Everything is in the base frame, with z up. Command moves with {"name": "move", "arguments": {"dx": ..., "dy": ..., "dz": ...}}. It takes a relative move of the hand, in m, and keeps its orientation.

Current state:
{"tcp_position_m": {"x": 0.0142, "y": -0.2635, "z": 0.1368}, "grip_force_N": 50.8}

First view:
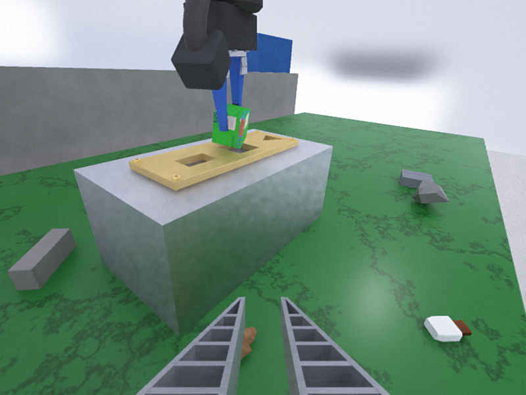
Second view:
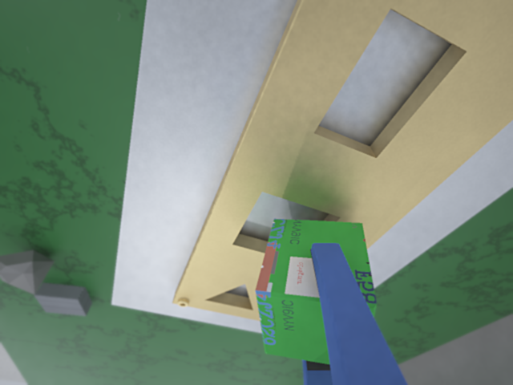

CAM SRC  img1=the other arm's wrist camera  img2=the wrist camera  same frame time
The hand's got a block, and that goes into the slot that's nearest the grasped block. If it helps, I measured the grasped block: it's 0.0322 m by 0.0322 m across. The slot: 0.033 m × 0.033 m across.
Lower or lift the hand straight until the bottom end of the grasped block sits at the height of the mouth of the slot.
{"name": "move", "arguments": {"dx": 0.0000, "dy": 0.0000, "dz": -0.0056}}
